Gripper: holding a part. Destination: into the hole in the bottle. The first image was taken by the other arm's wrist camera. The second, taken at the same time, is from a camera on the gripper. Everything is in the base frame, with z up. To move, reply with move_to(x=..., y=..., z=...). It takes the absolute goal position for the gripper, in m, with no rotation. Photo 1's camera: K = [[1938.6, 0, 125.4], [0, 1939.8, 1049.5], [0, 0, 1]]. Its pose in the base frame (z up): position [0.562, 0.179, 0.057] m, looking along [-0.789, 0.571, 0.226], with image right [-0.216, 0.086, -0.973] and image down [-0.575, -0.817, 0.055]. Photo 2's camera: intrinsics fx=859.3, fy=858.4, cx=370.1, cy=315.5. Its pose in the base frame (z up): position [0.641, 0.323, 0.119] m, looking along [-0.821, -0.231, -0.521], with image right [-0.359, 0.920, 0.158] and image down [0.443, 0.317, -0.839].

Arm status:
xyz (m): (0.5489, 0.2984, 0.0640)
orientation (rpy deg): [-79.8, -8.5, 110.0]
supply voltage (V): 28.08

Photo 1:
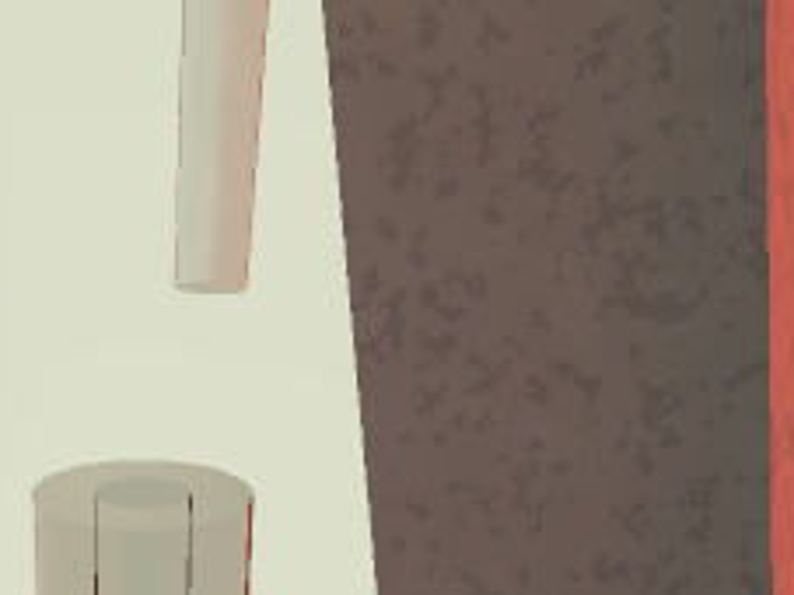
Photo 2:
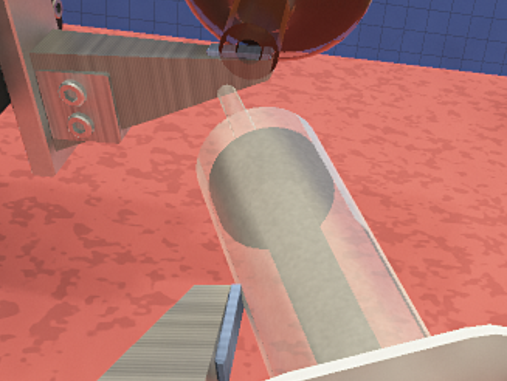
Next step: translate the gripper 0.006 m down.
move_to(x=0.5489, y=0.2984, z=0.0580)
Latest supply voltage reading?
28.08 V
